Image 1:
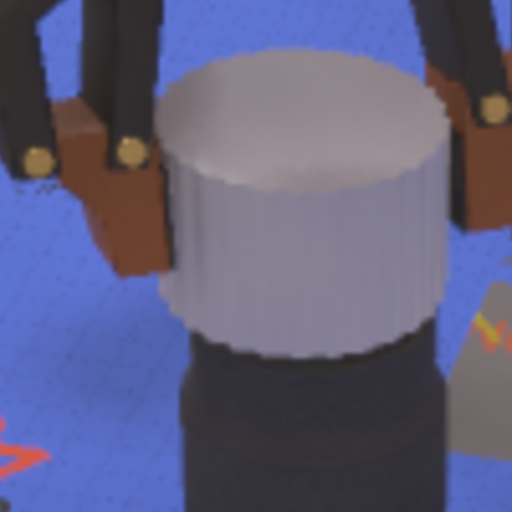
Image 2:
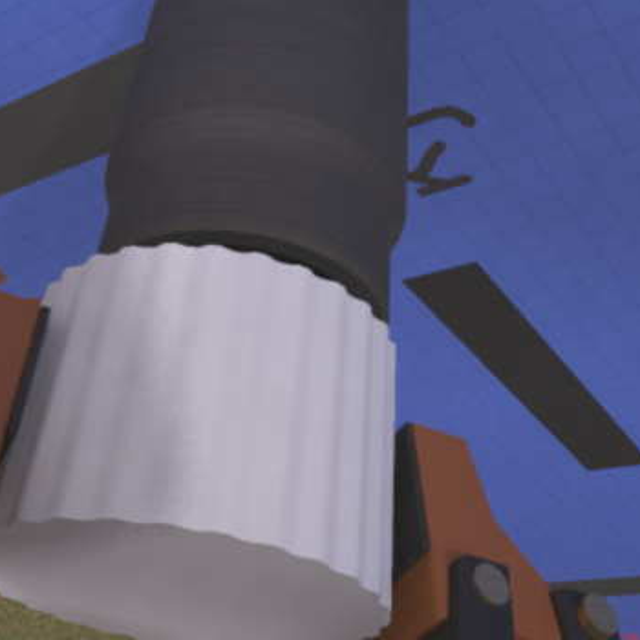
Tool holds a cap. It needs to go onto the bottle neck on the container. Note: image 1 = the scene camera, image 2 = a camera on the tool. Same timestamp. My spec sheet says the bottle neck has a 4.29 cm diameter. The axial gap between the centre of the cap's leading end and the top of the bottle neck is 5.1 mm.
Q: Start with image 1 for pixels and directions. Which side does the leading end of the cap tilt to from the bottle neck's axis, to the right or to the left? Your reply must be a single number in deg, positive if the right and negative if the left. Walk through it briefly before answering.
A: Leading end at (303, 280)
30 mm back along its center line: (301, 125)
If it were straight, that would be at (301, 125)
The difference has a component of 0.0 px to the right
At about 6.05 px/mm, that's 0.0 / 6.05 = 0.0 mm
Its tail end leans asin(0.0 / 30) = 0° that way
Final answer: 0
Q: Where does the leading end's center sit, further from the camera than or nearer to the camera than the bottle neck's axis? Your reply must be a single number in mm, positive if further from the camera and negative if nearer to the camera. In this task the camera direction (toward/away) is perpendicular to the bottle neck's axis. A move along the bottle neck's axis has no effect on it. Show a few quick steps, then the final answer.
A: Image 1: leading end at (303, 280), bottle neck at (313, 301)
Image 2: leading end at (216, 344), bottle neck at (237, 313)
Let g be the gap along the axis, d the offset away from image 1's camera, and s the offset to the right in image 1
s ≈ -1.7 mm
In image 1 it looks 3.6 mm out along the axis: 0.85 g + 0.53 d = 3.6
In image 2 it looks 4.5 mm out along the axis: 0.87 g - 0.4 d + 0.27 s = 4.5
Solving: g = 5.1 mm, d = -1.4 mm
Final answer: -1.4
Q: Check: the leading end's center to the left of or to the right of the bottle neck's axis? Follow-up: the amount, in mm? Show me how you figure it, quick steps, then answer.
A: Leading end at (303, 280), bottle neck at (313, 301)
Gap along the axis ≈ 5.1 mm
Pushed straight on, it lands at (303, 305)
Its miss has a component of 10.1 px to the left
Scale that way ≈ 5.81 px/mm
Offset = 10.1 / 5.81 = 1.7 mm
Final answer: Left, 1.7 mm
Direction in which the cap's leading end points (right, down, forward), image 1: [-0.07, 0.78, 0.63]
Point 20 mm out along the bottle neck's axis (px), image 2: (216, 454)
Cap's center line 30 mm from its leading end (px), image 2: (177, 581)
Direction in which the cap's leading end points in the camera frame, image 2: [0.11, -0.72, 0.68]
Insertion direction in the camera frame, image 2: [0.11, -0.72, 0.68]
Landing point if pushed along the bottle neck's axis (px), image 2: (222, 312)
